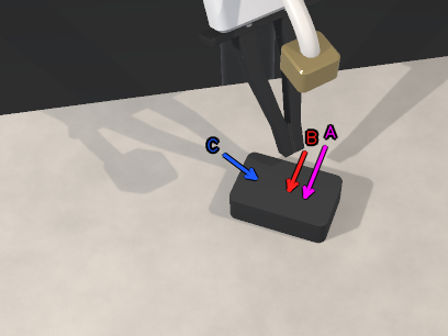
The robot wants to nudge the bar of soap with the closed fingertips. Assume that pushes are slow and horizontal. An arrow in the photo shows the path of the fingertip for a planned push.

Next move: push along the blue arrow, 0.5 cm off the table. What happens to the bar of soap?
It slides along with almost no turn.

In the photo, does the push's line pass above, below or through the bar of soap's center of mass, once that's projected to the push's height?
Through it

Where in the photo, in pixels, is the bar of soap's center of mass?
[286, 196]

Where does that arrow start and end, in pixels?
From [224, 155] to [255, 178]
